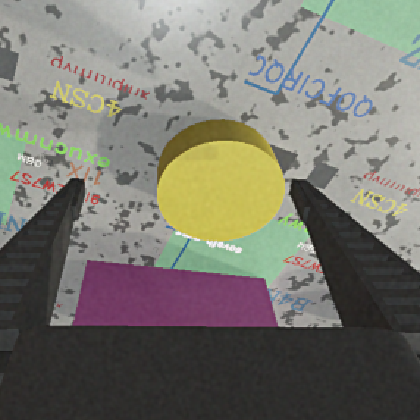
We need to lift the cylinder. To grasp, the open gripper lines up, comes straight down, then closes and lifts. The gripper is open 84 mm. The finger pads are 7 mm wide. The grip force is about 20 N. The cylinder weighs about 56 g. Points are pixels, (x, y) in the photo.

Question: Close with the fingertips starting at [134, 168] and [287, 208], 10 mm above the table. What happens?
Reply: It's held firmly, and lifts cleanly.
